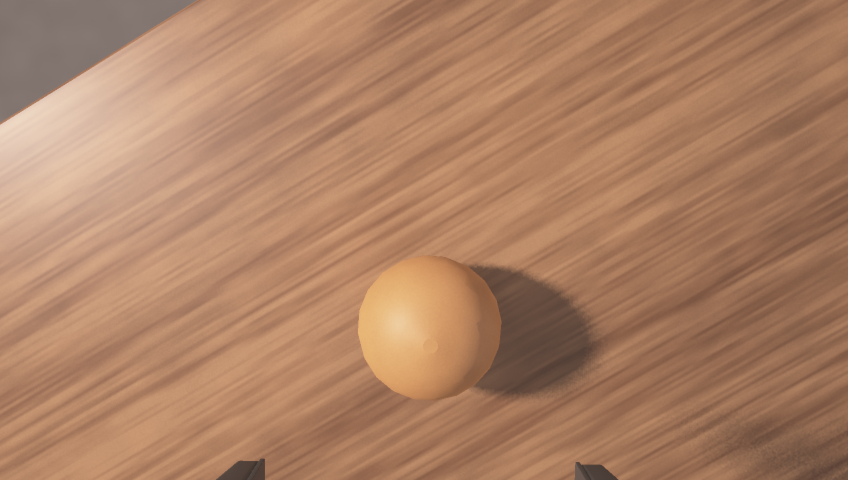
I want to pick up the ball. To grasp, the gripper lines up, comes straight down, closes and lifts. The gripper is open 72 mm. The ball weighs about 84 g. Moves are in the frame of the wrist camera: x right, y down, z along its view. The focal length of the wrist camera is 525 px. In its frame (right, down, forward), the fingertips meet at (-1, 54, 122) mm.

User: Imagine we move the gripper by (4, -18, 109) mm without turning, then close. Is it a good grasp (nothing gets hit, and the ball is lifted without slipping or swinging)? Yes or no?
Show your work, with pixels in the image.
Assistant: Open fingertips: (348, 322) and (511, 323)
Their height above the table: 40 mm
Way in: clear.
The fingers overlap it by 25 mm from their tips.
Width at the pads: 61 mm
Once gripped, the pads press on it about 10° from head-on.
Weight: about 84 g
Center of mass: (429, 326), 4 mm horizontally from the middle of where it's gripped
The pads can hold that.
Answer: Yes

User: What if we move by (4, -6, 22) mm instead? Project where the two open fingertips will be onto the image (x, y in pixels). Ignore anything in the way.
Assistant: (305, 413) and (567, 416)
